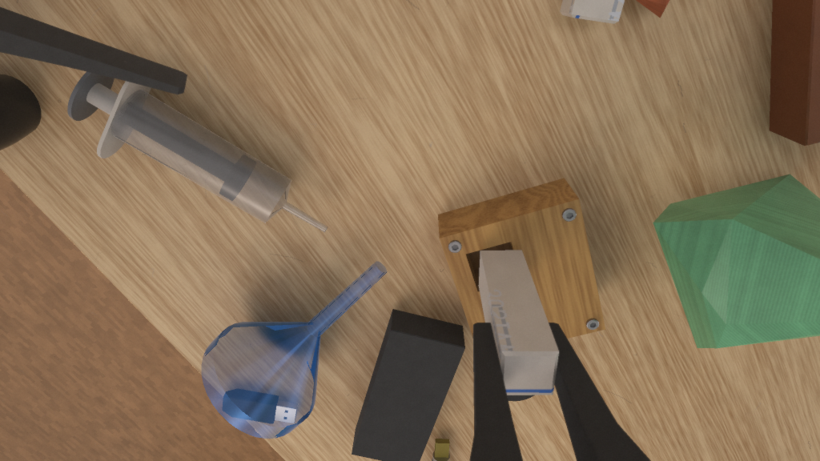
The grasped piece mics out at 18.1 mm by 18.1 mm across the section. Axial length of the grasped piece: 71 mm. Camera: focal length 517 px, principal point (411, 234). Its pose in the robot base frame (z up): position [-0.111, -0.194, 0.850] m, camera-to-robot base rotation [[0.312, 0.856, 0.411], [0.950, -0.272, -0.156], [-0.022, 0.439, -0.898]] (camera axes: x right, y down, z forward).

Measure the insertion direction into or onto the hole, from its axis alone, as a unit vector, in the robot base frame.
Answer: [0.00, 0.00, -1.00]

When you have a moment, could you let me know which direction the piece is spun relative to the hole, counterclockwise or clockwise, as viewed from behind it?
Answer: Clockwise

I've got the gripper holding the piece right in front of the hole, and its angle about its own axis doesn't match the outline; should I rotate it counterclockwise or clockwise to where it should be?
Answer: Rotate it 17° counterclockwise.

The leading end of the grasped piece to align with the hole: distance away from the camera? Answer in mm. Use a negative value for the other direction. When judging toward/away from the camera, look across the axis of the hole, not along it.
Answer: 0.3

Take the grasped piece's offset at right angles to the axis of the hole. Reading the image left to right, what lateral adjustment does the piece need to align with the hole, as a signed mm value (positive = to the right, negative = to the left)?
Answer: -2.4 mm

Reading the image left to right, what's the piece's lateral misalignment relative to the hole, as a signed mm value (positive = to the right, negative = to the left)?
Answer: +2.4 mm

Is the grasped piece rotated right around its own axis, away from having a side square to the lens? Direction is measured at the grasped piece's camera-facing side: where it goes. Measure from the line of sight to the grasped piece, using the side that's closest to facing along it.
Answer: yes

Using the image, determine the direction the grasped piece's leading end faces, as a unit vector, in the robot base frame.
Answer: [0.00, 0.00, -1.00]

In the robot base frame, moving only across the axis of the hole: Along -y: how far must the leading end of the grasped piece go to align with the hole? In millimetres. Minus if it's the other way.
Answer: 2.4

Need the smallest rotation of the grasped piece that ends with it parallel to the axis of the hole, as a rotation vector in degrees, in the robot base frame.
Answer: [0, 0, 0]

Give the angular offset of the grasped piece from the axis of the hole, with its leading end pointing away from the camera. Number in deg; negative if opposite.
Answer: 0
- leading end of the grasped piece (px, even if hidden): (499, 267)
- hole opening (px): (494, 267)
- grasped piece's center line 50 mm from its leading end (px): (517, 336)
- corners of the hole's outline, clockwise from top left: (465, 254), (511, 241), (521, 280), (477, 291)
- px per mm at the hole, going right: 2.2
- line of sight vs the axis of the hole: 31°
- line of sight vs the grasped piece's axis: 31°
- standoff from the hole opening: 1.4 mm
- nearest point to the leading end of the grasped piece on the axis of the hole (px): (494, 268)
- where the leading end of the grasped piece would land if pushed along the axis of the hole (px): (499, 265)
